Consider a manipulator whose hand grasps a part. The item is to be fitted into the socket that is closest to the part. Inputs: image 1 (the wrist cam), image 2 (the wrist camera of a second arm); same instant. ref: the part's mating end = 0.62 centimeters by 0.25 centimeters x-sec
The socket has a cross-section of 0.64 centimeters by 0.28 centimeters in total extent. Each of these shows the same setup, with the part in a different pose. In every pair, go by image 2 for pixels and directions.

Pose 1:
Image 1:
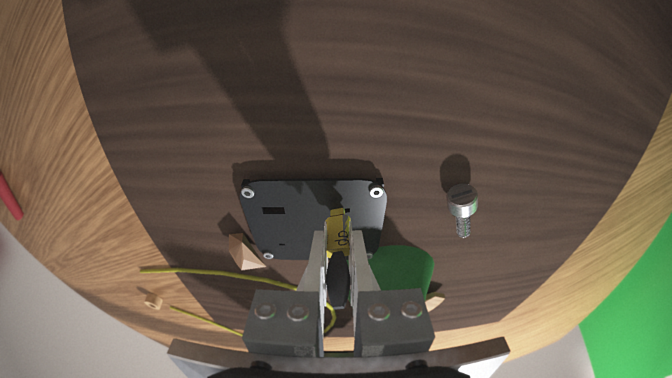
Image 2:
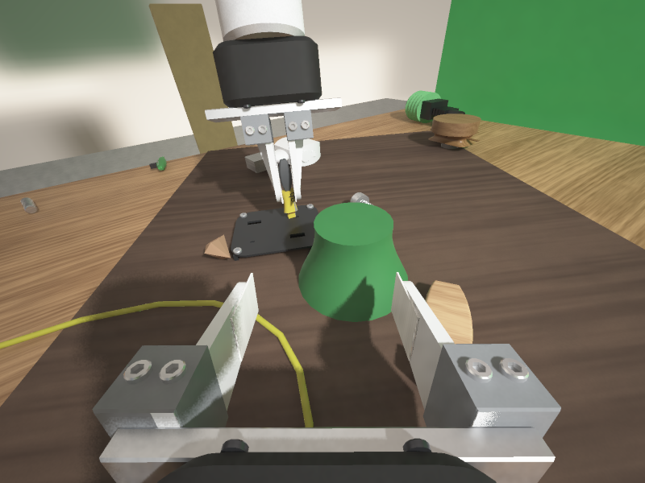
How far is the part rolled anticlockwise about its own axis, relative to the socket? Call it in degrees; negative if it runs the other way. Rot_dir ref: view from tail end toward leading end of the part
14.6
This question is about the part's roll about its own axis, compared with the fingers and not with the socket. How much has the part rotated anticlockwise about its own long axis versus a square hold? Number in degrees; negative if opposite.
14.6
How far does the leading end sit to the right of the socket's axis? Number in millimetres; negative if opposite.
-2.3

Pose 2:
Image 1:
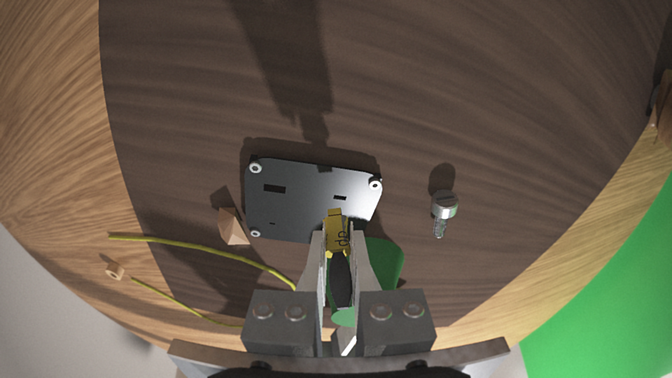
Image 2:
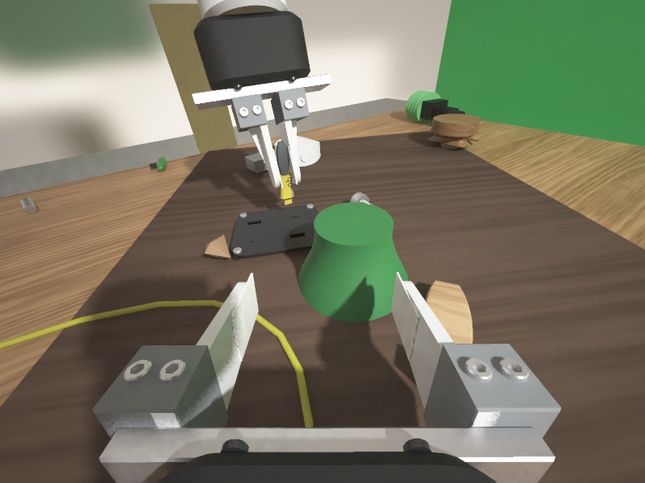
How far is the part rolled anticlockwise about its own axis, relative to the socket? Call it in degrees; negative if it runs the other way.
19.1
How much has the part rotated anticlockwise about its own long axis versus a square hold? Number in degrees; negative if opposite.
6.3
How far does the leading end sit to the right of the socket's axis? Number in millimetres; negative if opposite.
-3.6

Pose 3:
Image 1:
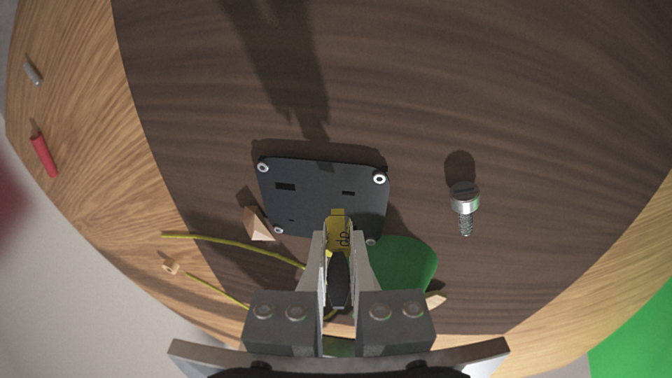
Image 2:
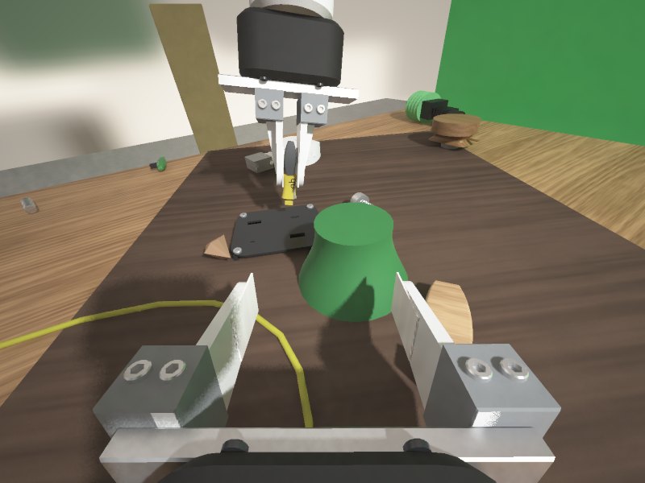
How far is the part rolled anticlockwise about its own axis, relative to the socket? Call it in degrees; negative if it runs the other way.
0.0
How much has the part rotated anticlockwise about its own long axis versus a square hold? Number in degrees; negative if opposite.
0.0
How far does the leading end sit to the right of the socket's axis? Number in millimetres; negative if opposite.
-3.2
